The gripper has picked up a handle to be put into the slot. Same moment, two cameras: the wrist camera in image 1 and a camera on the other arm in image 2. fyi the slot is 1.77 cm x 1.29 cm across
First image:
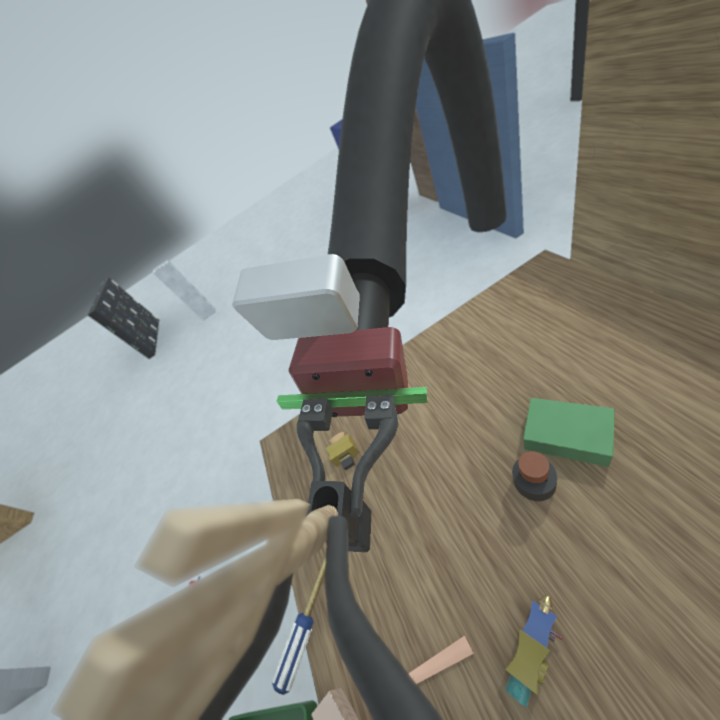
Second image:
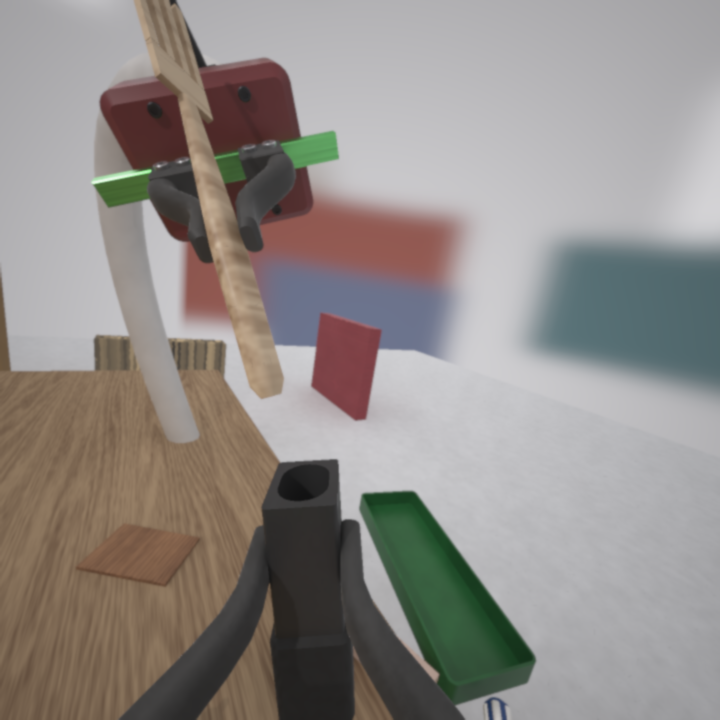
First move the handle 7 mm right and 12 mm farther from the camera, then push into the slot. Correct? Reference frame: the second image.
Not yet. That move goes the wrong way. Tilt the handle's tail end 10.7° right and 16.5° closer to the camera, pivoting on its leading end. Turn it 19.5° counterclockwise, as seen from its tail end. Move the handle 7 mm right and 12 mm closer to the camera. Then slide it straight in.

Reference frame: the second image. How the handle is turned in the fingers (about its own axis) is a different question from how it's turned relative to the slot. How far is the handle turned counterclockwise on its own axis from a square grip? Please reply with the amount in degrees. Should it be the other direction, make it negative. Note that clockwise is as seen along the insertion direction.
-25.3

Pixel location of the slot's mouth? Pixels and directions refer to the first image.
(324, 504)

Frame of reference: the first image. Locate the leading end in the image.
(327, 520)

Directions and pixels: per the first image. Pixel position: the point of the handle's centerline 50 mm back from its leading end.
(311, 534)

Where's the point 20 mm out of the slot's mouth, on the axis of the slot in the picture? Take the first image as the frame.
(310, 493)

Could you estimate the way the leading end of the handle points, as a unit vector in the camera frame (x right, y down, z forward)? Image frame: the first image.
[0.00, 0.37, 0.93]

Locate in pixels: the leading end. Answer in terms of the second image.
(271, 396)

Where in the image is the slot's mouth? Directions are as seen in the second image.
(304, 480)

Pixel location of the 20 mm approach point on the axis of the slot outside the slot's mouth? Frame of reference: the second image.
(298, 407)

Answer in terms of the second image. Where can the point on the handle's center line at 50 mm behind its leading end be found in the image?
(223, 227)

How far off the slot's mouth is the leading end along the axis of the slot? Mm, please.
20 mm

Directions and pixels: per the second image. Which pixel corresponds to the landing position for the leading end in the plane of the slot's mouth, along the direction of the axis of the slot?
(277, 463)

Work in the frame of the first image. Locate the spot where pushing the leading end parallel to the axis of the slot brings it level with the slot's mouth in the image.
(340, 529)

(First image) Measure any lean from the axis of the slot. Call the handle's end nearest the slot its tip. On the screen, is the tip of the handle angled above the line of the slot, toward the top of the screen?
Yes
